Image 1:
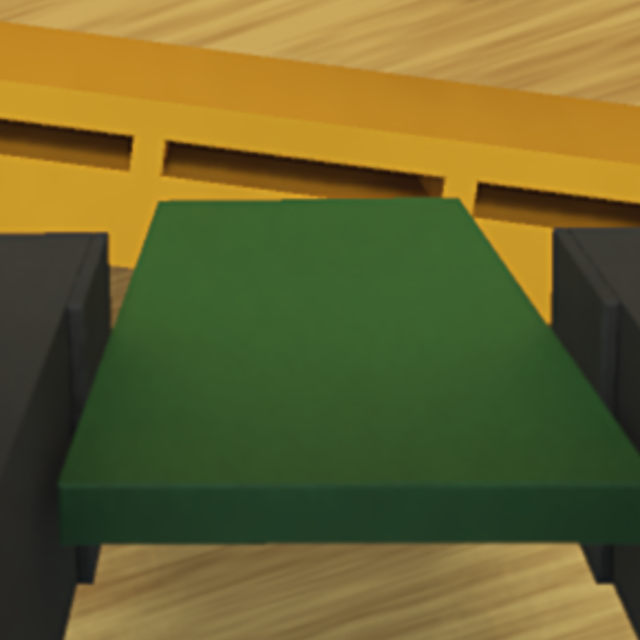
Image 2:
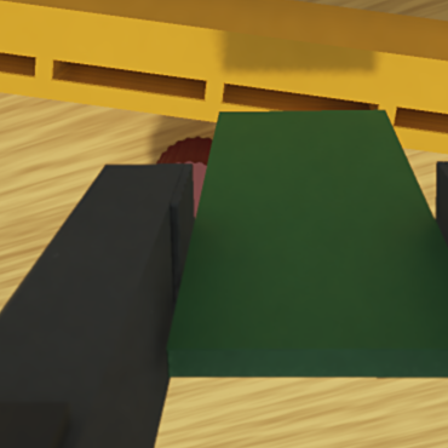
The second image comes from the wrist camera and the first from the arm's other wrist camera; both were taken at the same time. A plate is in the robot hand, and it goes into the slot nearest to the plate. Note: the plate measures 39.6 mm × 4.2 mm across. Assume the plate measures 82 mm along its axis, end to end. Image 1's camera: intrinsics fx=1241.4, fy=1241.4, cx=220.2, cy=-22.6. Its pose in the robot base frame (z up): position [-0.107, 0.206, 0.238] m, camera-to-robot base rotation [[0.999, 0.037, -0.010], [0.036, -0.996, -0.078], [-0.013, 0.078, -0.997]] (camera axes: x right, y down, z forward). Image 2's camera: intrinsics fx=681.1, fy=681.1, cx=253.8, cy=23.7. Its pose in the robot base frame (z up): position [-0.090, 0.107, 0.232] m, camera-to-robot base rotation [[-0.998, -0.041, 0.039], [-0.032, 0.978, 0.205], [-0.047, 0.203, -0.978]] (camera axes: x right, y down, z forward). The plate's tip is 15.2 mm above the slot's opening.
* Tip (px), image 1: (308, 214)
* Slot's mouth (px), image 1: (303, 177)
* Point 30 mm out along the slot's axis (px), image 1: (316, 236)
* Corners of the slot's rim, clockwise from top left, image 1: (165, 141), (445, 178), (440, 213), (161, 176)
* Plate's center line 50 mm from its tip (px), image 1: (329, 345)
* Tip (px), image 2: (301, 118)
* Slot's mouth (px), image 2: (300, 103)
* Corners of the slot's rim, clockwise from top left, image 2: (224, 83), (379, 104), (375, 123), (221, 102)
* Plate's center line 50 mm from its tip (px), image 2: (313, 227)
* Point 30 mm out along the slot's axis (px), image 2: (302, 147)
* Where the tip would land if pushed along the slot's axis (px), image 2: (300, 98)
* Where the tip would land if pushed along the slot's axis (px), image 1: (302, 186)

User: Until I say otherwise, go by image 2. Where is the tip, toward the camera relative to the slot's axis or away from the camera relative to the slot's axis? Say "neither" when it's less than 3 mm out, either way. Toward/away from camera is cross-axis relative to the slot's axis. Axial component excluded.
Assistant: neither

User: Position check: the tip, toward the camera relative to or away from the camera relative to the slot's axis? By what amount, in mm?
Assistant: Toward, 1.2 mm

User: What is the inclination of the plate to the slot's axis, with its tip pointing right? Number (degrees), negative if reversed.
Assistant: -1.0

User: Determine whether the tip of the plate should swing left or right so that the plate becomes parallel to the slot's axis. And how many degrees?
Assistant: Right, 1.0 deg

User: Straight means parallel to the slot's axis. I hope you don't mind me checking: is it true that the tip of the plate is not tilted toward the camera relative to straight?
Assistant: No

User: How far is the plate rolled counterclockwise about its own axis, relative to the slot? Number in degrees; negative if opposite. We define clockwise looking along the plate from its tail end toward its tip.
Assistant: 8.5
